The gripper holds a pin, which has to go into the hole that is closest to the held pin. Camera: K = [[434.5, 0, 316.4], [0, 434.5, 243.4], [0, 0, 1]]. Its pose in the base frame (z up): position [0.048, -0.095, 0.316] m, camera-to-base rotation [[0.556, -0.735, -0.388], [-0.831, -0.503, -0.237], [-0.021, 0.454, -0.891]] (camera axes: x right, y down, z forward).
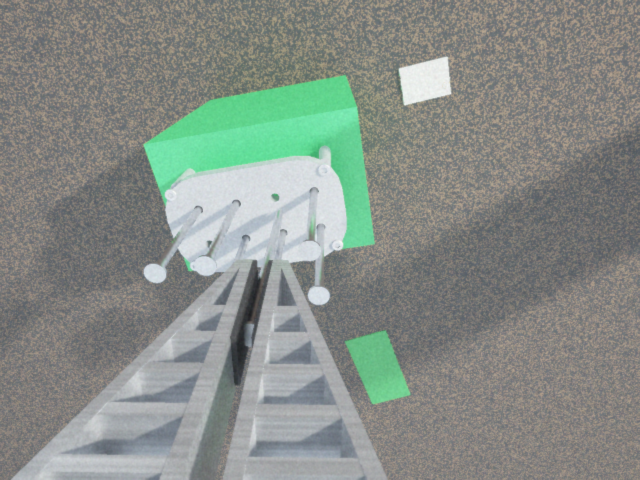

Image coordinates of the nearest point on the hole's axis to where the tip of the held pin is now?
[273, 202]
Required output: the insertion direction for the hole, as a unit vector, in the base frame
[0.00, 0.00, -1.00]
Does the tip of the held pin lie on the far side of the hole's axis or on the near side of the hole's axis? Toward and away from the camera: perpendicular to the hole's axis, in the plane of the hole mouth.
Far side
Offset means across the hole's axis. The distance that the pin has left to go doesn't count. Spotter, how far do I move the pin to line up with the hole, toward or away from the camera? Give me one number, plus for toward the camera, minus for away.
+2.1 mm
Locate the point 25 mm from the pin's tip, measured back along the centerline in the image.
[274, 237]
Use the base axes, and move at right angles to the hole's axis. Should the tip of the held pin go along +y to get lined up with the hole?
Yes
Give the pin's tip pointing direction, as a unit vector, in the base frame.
[0.00, 0.00, -1.00]
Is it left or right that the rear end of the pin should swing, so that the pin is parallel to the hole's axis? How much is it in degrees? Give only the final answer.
0°
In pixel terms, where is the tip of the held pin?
[280, 209]
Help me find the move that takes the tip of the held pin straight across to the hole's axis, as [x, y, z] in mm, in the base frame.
[1.0, 4.0, 0.0]
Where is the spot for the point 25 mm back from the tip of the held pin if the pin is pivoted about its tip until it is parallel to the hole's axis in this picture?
[274, 237]
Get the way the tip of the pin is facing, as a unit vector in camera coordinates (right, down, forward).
[0.02, -0.45, 0.89]
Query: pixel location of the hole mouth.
[274, 197]
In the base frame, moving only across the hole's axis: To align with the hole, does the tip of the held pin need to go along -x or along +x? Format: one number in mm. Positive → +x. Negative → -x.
1.0
